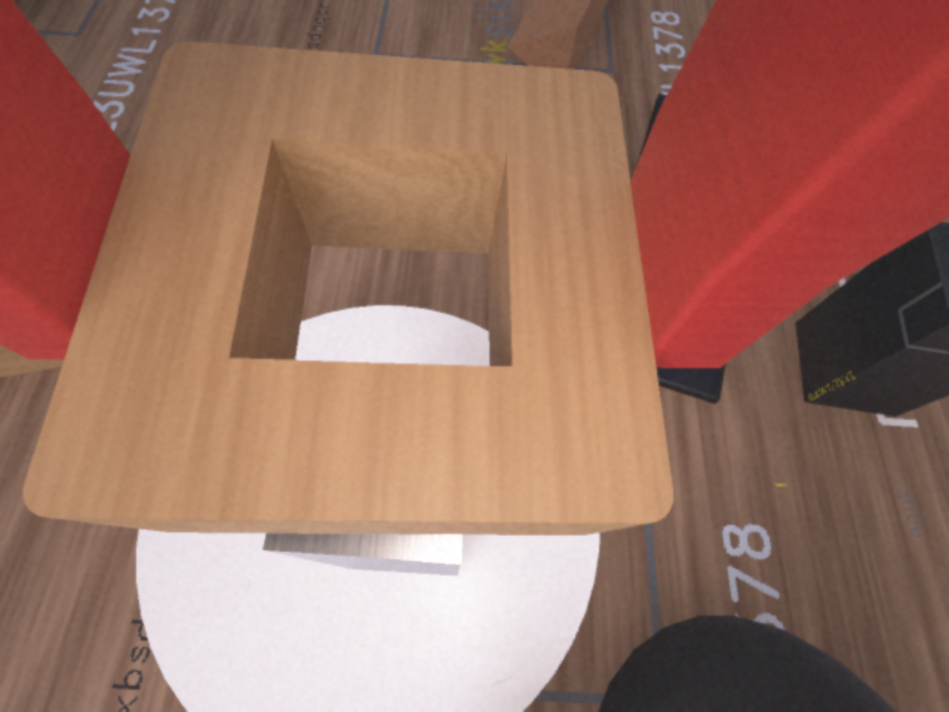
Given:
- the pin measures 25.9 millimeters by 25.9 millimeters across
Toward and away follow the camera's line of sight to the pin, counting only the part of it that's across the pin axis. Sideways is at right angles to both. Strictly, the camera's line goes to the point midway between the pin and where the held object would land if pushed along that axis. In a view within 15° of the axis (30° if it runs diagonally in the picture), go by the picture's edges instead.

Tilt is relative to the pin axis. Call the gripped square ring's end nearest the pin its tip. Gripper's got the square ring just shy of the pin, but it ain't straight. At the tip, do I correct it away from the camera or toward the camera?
Toward

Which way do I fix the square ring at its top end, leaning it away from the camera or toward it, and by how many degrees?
Away from the camera, 3°

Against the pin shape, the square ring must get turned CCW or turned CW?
CW

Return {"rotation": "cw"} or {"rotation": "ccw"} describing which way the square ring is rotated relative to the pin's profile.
{"rotation": "ccw"}

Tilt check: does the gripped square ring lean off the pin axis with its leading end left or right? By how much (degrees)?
Left, 1°

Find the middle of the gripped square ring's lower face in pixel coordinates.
(395, 329)

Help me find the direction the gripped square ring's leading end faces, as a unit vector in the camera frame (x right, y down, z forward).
[-0.08, 0.37, 0.92]

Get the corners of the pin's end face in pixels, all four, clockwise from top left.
(302, 368), (472, 379), (460, 563), (262, 550)

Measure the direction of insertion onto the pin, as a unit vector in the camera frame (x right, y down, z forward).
[-0.03, 0.42, 0.91]

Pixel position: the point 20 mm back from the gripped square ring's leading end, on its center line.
(384, 251)

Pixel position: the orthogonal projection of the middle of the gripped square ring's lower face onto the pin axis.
(369, 448)

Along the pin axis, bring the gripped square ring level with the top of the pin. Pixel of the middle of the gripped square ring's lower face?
(399, 346)

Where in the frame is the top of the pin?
(375, 458)

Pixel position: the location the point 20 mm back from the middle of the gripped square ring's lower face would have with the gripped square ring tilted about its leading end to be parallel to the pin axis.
(376, 244)

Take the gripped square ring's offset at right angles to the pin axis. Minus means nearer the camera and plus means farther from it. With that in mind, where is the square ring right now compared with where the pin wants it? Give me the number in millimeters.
+15.4 mm

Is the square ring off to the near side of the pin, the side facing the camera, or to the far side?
far

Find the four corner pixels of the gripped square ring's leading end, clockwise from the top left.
(230, 164), (573, 184), (603, 536), (146, 532)
